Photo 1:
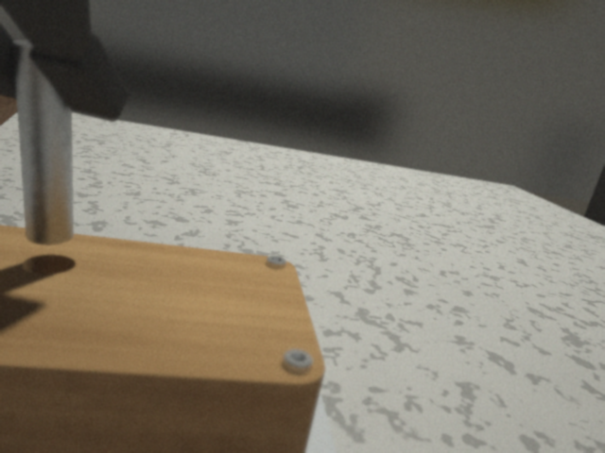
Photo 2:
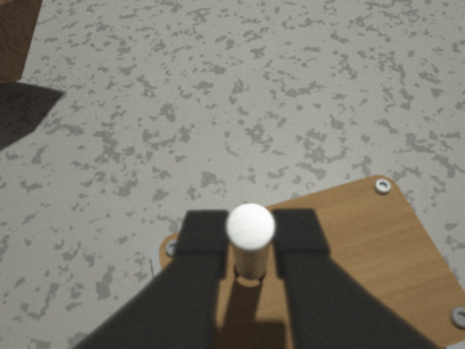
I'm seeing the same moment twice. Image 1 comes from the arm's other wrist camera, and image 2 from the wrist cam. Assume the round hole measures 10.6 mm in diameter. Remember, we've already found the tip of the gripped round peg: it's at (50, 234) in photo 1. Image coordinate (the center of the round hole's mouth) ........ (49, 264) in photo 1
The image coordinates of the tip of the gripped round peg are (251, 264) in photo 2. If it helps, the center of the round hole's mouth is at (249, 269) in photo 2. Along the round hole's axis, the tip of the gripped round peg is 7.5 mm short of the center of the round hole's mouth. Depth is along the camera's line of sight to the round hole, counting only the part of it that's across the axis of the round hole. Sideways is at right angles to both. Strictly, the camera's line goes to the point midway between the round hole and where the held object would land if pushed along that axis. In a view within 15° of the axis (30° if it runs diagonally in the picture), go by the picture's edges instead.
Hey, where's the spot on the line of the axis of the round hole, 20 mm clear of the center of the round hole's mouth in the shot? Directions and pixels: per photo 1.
(50, 178)

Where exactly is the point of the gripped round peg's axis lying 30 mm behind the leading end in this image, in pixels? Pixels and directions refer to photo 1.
(44, 96)

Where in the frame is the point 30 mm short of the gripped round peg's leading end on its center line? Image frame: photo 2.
(250, 238)

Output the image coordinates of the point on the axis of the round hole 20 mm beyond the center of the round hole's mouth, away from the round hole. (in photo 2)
(247, 247)

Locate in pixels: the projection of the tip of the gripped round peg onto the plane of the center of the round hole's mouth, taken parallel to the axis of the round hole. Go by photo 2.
(251, 271)

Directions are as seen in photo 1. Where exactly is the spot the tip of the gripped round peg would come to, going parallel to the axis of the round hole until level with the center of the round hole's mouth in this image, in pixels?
(49, 265)

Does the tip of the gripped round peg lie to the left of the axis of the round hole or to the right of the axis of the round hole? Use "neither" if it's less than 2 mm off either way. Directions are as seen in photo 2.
neither

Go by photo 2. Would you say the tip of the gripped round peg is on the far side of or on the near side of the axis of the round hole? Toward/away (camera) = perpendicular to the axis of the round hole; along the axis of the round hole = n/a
Near side

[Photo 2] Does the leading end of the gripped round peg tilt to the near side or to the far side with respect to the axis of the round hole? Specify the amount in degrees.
Far side, 6.5°

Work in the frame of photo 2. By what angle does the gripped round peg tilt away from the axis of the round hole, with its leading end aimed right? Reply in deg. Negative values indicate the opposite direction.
-0.8

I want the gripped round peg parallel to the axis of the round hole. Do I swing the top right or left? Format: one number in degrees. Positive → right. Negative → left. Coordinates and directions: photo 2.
-0.8
